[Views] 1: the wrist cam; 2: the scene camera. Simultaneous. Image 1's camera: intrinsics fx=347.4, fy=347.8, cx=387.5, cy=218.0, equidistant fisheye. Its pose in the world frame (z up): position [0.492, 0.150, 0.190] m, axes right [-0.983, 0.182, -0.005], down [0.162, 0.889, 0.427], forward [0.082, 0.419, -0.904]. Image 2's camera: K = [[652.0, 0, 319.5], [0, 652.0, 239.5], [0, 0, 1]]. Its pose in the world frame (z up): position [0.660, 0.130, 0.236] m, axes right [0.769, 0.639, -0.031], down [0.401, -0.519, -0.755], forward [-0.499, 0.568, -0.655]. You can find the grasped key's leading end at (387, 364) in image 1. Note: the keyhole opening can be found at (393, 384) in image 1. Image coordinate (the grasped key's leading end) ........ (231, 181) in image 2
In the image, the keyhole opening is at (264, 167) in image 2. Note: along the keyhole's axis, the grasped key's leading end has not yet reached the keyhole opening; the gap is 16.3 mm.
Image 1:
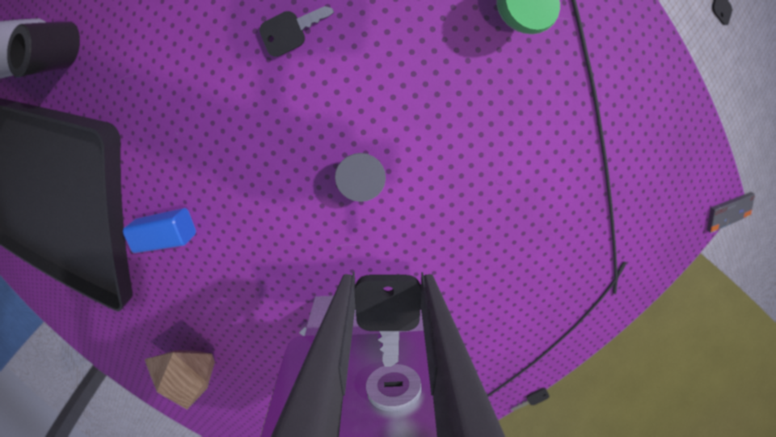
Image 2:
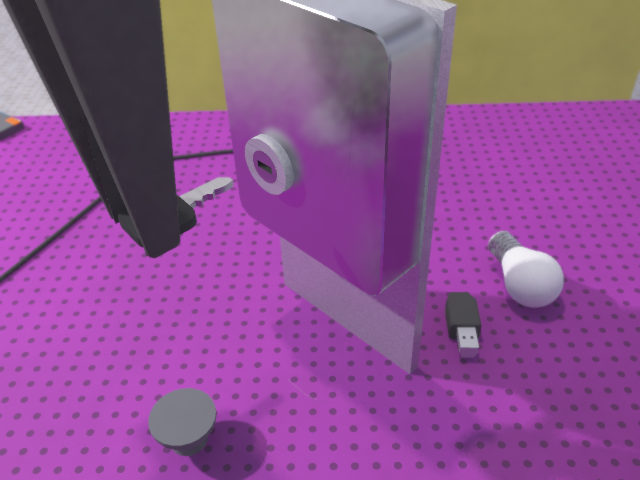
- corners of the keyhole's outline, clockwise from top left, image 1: (383, 382), (402, 381), (403, 386), (383, 387)
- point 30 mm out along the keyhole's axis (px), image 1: (386, 335)
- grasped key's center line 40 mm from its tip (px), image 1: (387, 279)
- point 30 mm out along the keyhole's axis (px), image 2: (200, 203)
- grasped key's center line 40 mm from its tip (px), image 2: (130, 231)
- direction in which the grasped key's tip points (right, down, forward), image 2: [0.77, -0.45, 0.45]
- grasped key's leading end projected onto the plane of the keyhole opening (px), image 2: (265, 162)
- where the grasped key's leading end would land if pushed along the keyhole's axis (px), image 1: (391, 388)
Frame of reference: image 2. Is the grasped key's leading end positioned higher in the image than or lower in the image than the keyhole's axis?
higher
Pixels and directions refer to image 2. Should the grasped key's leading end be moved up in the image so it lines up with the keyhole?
no
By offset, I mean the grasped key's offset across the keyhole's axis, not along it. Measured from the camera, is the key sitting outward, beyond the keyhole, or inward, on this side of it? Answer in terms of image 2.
Inward
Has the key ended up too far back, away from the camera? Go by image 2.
No
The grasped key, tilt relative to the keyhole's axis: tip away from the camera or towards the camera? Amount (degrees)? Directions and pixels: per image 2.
towards, 5°
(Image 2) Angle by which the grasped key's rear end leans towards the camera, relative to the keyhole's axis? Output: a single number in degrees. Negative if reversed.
-5
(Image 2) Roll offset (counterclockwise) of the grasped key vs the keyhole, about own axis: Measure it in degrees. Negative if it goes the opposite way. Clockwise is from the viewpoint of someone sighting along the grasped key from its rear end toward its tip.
0
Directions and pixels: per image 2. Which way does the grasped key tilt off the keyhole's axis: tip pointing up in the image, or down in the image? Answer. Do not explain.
down
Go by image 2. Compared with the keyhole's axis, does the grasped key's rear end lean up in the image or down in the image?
up
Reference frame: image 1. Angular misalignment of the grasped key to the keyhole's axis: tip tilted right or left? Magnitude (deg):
left, 5°
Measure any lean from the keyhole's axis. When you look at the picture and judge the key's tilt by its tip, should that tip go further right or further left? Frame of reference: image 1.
The tip should go further right.
